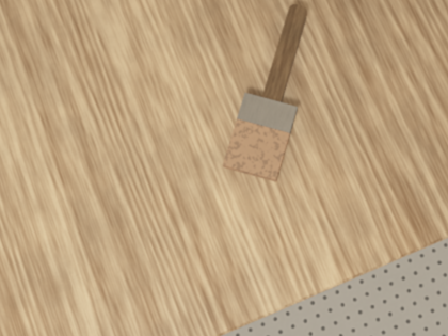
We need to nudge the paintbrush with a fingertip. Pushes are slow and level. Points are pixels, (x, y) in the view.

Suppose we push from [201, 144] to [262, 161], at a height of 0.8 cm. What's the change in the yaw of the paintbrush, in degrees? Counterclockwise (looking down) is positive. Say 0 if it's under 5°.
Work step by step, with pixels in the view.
In the view, it goes mostly right.
The center of mass is at [270, 105].
The push's line passes below the center of mass.
Pushing right, below the center of mass, turns it counterclockwise.
Answer: 23
